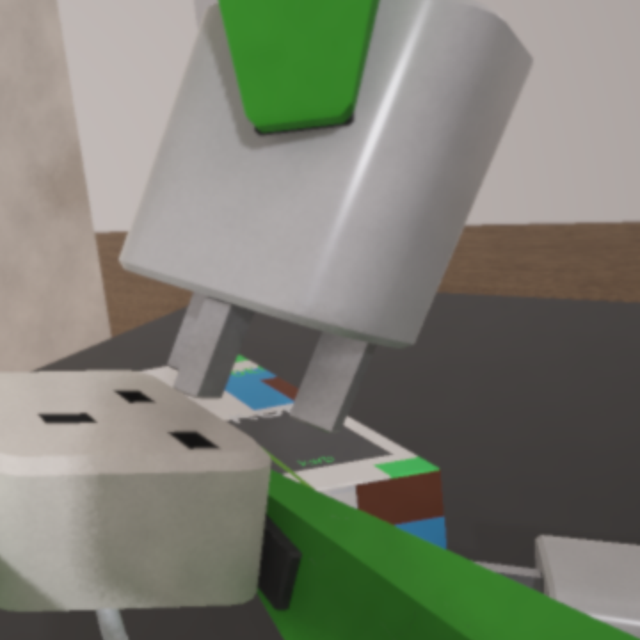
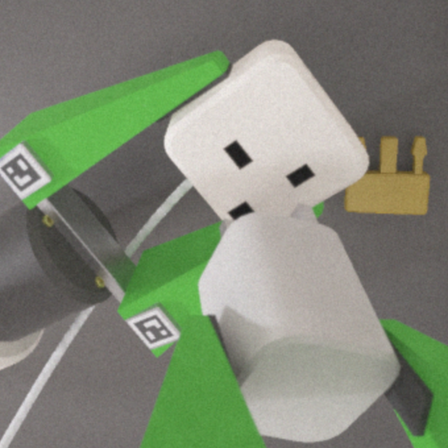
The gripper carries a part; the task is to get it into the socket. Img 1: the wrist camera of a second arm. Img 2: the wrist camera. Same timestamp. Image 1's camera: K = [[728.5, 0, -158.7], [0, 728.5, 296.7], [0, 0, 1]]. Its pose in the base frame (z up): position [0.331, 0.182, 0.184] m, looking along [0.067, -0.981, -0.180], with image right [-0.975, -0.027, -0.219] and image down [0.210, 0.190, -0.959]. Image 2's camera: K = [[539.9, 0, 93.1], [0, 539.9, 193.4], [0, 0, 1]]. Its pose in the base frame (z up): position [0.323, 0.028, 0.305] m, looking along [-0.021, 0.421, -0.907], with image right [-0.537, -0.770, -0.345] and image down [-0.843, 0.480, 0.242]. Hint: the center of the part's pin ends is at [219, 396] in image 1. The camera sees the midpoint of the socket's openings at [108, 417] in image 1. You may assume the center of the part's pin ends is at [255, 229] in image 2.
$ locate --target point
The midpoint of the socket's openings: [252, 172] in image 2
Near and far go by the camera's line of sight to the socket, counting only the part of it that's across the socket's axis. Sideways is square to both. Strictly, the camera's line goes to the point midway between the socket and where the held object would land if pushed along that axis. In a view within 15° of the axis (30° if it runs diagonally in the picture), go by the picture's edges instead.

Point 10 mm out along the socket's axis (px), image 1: [112, 363]
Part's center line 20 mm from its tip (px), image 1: [263, 280]
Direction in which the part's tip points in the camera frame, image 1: [-0.26, 0.95, 0.18]
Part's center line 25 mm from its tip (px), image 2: [272, 287]
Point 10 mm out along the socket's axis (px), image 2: [253, 185]
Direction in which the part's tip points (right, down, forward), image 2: [0.04, -0.60, 0.80]
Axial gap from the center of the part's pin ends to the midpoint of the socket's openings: 6.7 mm
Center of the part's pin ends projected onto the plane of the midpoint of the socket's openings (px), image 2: [254, 220]
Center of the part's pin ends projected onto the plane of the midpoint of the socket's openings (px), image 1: [215, 435]
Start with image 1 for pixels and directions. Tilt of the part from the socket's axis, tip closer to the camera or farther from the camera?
Closer
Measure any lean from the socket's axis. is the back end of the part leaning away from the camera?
yes
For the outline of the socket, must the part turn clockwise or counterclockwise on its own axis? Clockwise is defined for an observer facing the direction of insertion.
Clockwise
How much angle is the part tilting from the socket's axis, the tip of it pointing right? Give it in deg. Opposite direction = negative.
-13.9
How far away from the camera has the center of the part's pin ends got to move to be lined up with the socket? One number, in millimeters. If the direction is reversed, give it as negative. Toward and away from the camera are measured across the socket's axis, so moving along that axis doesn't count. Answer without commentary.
+1.7
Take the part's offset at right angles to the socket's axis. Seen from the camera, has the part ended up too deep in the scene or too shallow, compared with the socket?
Too shallow
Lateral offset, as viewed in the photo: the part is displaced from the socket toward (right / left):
Right
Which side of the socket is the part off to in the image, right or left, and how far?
Right, 16.9 mm
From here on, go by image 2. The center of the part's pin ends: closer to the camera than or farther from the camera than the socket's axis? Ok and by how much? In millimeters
17.0 mm farther
